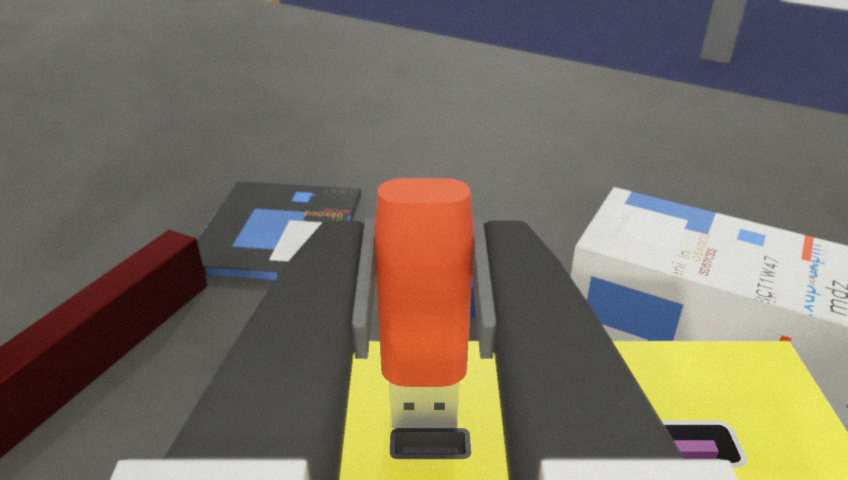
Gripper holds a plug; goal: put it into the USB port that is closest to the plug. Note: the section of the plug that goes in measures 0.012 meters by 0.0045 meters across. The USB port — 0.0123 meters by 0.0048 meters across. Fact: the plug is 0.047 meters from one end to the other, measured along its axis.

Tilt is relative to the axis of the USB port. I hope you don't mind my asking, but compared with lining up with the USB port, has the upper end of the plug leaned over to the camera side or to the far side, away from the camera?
Far side

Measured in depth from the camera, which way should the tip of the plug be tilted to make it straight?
Away from the camera

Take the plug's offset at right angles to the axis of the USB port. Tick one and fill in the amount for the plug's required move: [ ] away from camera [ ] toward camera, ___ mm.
Toward camera, 5 mm

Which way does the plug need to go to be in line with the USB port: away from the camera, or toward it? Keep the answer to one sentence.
It needs to go toward the camera.

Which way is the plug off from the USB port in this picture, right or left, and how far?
Left, 1 mm
